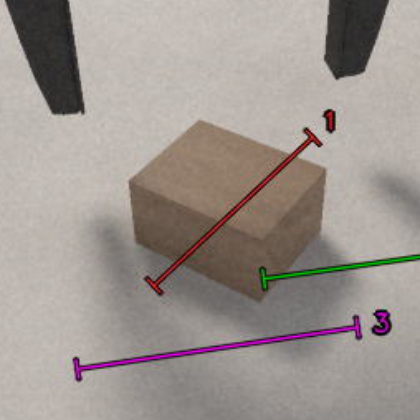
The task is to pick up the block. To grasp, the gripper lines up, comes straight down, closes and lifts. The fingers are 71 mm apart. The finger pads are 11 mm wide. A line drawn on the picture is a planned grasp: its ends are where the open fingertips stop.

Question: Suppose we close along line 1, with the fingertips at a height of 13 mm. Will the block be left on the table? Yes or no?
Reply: No
